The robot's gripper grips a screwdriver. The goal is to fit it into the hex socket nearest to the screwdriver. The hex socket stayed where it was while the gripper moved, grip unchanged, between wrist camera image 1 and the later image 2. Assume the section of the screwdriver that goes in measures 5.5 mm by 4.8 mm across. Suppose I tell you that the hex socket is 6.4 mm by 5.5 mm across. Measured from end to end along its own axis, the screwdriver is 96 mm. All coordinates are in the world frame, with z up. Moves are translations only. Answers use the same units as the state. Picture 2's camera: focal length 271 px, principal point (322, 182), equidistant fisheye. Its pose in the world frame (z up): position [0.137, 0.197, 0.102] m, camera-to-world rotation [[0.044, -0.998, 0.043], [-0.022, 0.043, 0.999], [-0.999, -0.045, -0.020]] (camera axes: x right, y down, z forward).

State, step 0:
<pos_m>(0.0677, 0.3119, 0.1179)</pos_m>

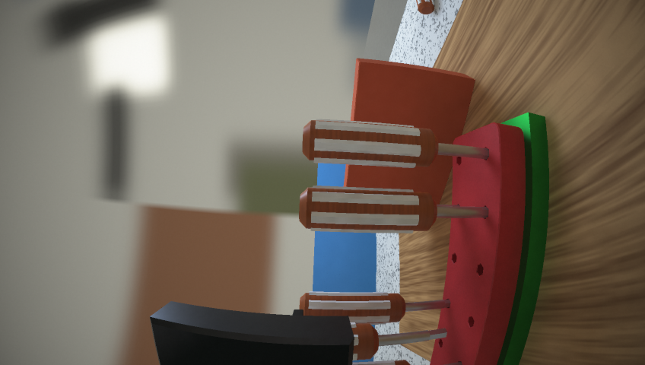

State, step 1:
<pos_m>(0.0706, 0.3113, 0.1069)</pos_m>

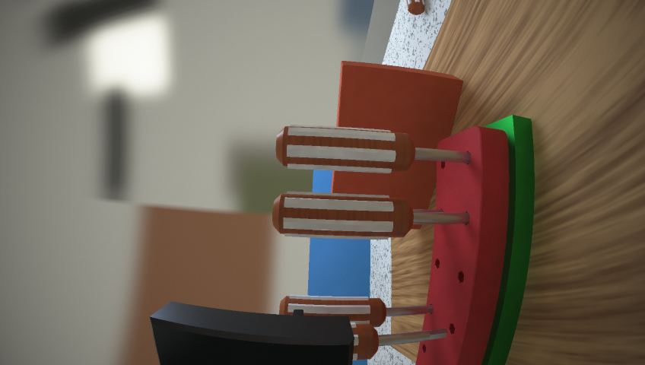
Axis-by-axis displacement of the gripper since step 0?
(0.0029, -0.0006, -0.0110)
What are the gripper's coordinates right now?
(0.0706, 0.3113, 0.1069)
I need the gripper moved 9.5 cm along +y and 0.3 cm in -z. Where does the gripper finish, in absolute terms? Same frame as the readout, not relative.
(0.0706, 0.4063, 0.1039)
